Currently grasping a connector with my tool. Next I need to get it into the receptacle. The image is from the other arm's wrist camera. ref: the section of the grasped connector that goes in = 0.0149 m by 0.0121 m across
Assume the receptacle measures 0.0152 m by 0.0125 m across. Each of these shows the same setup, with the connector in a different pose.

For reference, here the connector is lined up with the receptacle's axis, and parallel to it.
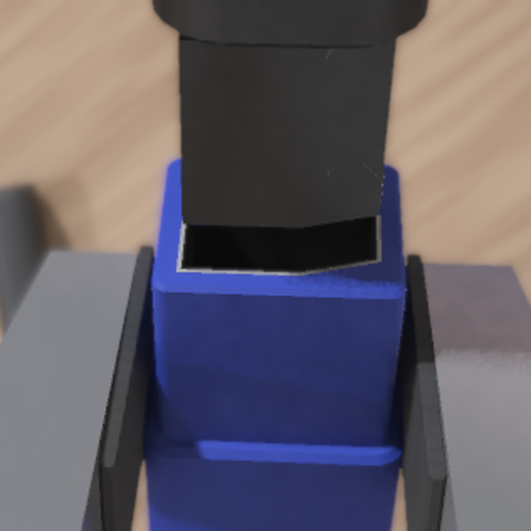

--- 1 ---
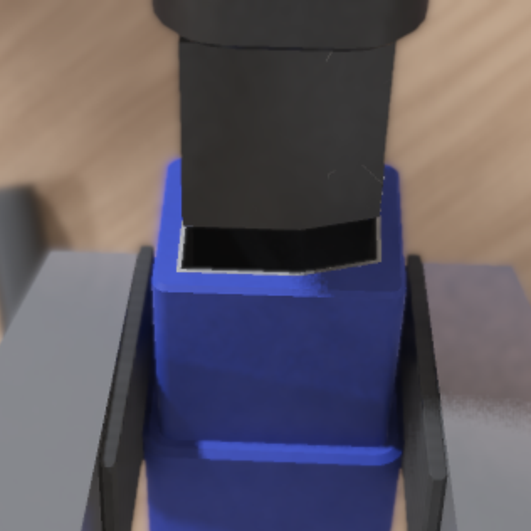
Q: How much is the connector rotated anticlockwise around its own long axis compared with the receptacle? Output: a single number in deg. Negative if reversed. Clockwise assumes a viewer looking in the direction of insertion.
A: 0
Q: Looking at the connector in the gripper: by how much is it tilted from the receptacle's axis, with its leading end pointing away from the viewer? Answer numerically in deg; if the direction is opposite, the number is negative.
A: 0
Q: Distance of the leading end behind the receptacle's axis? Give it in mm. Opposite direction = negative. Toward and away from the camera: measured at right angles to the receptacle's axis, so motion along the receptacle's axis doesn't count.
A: 0.0

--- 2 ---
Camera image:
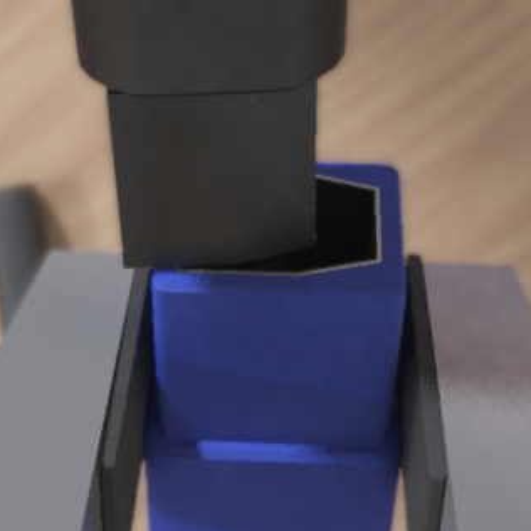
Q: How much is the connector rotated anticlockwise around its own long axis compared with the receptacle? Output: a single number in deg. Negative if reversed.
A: 5
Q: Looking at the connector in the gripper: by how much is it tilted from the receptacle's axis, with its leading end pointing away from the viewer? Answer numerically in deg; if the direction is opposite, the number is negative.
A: 0

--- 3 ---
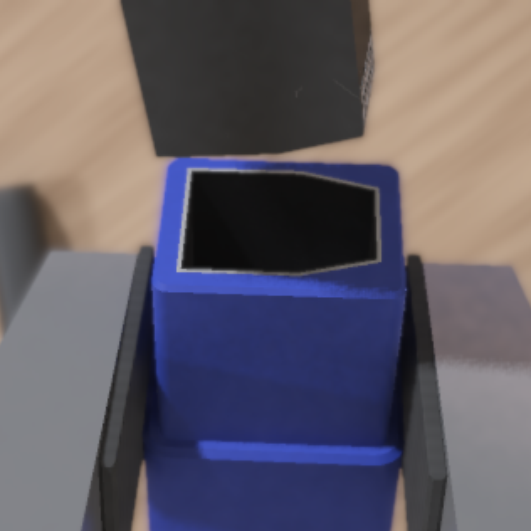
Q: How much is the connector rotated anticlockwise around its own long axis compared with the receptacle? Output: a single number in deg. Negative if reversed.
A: -7
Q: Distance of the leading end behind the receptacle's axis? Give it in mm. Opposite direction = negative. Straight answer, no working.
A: -1.4

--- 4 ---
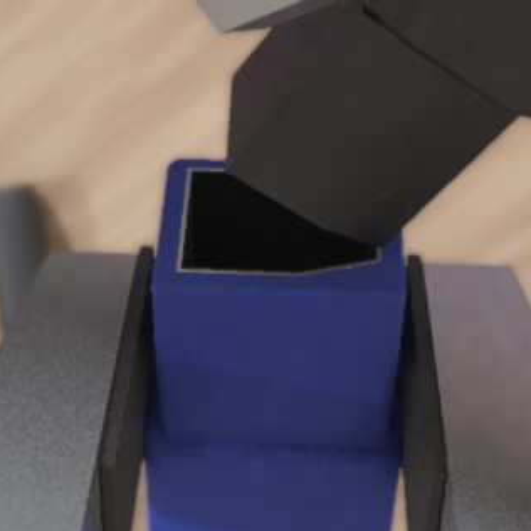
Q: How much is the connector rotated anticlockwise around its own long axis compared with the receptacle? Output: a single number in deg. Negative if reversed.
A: 0
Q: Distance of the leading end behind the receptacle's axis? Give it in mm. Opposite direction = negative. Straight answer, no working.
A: 0.0

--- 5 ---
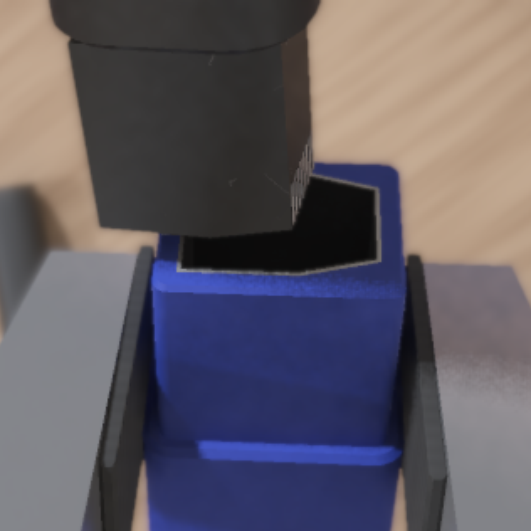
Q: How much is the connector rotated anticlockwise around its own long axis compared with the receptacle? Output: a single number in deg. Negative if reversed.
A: -11
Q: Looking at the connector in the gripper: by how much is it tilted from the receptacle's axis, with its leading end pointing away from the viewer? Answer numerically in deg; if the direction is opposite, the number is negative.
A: -3
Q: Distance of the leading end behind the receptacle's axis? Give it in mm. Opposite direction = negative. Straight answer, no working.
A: 0.0

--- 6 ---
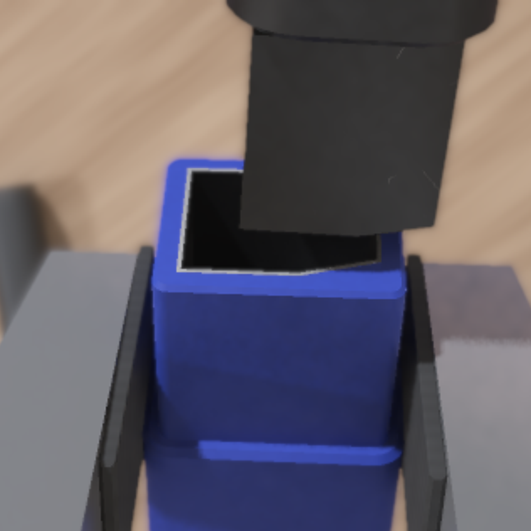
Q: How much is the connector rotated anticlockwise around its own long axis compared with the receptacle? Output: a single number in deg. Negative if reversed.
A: 0
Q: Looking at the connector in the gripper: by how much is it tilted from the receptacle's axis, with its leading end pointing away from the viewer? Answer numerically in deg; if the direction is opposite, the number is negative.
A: -6

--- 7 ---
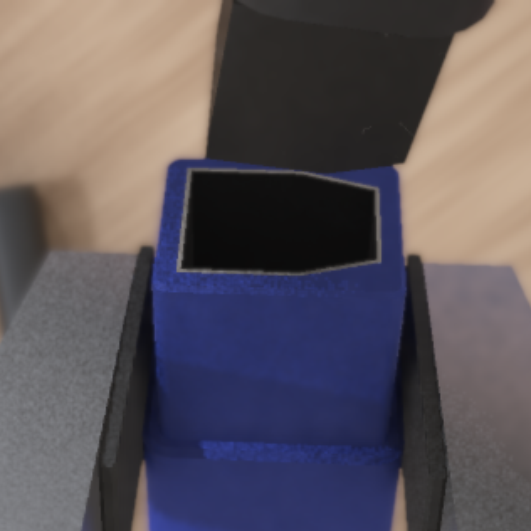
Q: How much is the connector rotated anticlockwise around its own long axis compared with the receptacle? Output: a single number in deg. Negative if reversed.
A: 0
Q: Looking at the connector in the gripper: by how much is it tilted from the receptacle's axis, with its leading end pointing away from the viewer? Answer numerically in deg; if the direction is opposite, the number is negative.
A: 15
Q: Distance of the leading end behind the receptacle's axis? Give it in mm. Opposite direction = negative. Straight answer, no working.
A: 0.6
